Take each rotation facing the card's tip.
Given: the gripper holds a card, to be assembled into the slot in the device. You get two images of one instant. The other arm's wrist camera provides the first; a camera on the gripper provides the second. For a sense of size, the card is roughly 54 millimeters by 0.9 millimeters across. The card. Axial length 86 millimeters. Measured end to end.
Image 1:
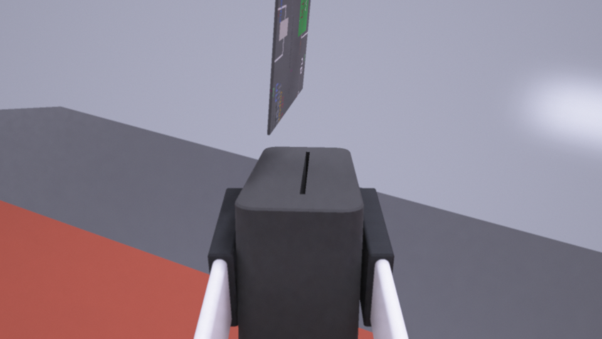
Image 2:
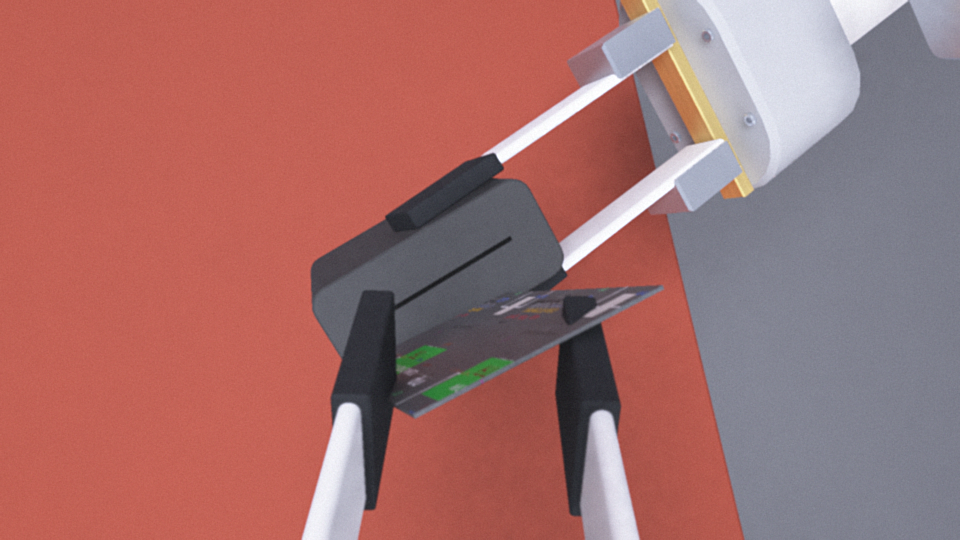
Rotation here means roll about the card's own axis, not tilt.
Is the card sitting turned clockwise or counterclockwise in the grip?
Clockwise
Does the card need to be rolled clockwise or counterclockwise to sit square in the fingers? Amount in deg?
Counterclockwise, 26 deg
